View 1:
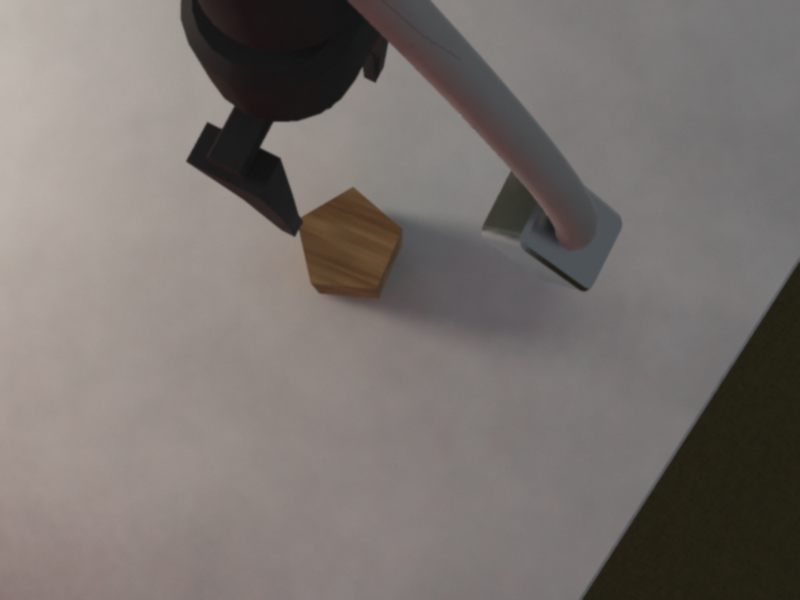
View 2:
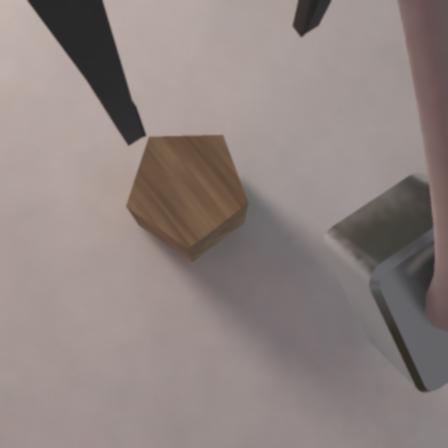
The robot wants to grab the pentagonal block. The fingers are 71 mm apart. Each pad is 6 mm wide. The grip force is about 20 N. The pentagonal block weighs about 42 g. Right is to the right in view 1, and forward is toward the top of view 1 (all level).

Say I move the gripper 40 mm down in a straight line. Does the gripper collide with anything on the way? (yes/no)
yes
